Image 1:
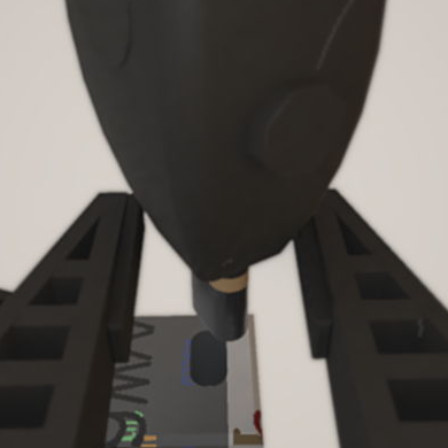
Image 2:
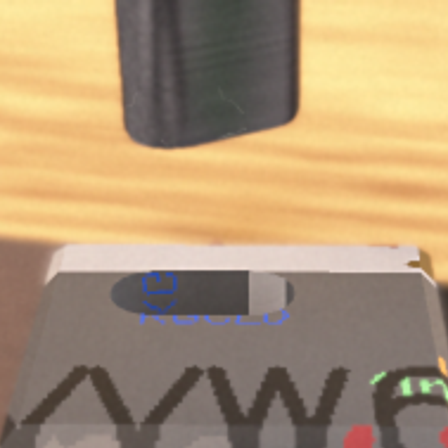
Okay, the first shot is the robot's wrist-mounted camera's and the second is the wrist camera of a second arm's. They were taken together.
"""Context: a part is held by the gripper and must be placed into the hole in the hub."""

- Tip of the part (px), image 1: (219, 317)
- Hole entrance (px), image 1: (208, 357)
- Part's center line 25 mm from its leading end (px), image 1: (217, 188)
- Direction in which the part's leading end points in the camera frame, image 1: [0.01, 0.81, 0.58]
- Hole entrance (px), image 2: (202, 292)
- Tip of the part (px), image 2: (213, 123)
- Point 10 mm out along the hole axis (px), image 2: (198, 146)
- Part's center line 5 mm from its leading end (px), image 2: (210, 42)
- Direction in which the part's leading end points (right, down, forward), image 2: [0.02, 0.78, 0.63]
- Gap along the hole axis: 11 mm
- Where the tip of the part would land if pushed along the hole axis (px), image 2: (216, 279)
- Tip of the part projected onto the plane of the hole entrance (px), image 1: (219, 361)

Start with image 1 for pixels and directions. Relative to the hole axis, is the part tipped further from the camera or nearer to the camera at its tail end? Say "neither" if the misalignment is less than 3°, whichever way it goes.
neither

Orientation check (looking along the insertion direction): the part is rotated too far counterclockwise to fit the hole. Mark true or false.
True

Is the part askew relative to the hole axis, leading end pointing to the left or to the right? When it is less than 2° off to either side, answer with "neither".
neither

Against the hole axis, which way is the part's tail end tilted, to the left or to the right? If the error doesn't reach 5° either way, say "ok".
ok

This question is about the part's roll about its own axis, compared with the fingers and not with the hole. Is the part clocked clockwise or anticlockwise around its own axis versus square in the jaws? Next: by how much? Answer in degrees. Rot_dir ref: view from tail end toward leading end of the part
Anticlockwise, 30°

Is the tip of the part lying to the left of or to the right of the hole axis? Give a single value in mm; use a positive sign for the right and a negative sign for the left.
2

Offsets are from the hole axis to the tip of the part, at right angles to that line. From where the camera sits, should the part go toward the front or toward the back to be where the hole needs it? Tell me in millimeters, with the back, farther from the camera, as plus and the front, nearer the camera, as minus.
+1 mm

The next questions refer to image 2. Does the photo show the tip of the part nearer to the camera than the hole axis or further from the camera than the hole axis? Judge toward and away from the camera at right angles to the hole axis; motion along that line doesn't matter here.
Further
